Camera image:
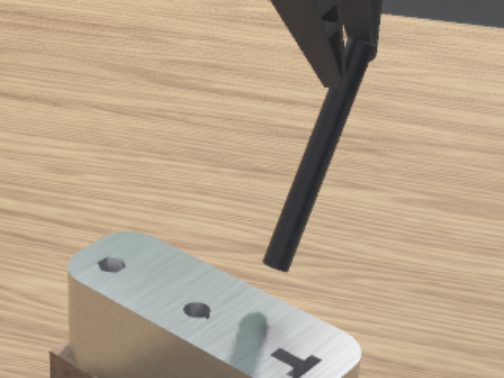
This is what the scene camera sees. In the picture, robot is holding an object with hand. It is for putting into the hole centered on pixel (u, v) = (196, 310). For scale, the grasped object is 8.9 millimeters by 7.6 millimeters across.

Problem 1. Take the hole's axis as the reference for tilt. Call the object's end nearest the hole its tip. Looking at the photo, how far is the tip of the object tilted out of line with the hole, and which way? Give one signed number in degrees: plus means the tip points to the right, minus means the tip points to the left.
-18°
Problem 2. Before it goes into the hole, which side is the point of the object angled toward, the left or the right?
It's angled toward the left.
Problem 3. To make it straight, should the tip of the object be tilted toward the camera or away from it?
The tip should be tilted 23° away from the camera.
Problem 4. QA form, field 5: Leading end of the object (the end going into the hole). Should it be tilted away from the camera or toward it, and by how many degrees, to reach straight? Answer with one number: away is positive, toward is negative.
23°
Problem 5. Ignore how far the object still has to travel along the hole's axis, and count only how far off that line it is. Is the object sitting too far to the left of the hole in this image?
No
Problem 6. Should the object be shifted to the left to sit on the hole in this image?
Yes
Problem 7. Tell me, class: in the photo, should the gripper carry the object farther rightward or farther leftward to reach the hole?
It should carry it farther leftward.
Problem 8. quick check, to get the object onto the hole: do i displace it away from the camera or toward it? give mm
toward the camera, 9.5 mm
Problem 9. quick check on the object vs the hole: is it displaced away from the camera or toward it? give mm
away from the camera, 9.5 mm
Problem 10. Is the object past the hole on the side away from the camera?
Yes
